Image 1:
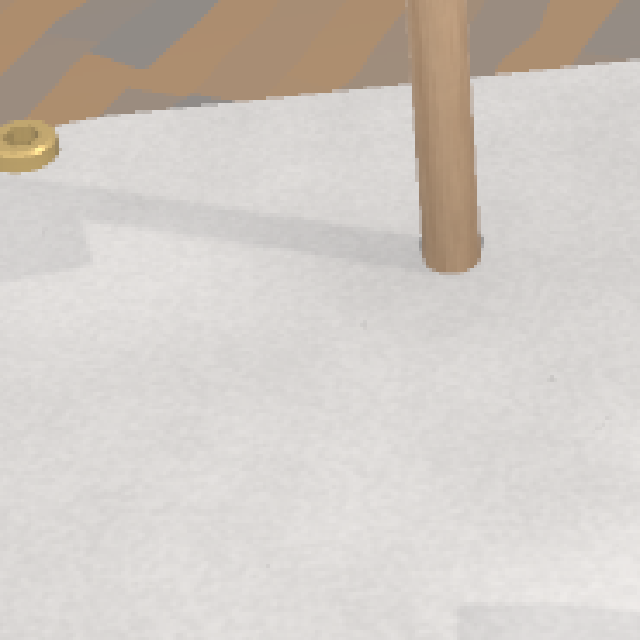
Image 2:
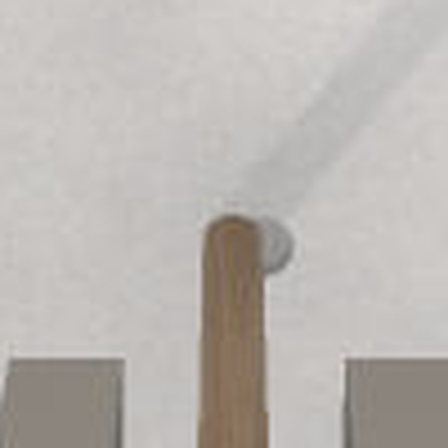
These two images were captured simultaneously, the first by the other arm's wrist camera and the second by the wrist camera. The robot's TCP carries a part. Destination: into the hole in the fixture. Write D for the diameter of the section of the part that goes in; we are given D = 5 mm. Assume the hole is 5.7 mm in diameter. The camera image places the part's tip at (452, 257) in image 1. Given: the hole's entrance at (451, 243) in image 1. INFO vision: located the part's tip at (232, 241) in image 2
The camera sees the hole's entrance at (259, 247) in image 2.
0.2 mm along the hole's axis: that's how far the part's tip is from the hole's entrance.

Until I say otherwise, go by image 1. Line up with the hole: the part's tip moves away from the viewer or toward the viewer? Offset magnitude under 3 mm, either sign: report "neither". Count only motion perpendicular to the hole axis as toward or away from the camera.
neither
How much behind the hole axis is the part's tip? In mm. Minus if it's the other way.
-2
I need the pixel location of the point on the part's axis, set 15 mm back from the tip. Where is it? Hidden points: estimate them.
(442, 105)
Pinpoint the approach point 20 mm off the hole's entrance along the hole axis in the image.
(438, 40)
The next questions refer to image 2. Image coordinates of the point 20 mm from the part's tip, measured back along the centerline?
(232, 364)
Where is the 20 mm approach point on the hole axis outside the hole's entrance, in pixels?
(262, 370)
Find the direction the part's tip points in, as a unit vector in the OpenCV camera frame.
[0.00, -0.41, 0.91]
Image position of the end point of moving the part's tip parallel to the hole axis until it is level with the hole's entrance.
(232, 240)
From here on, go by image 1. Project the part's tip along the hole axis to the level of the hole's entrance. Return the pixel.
(452, 258)
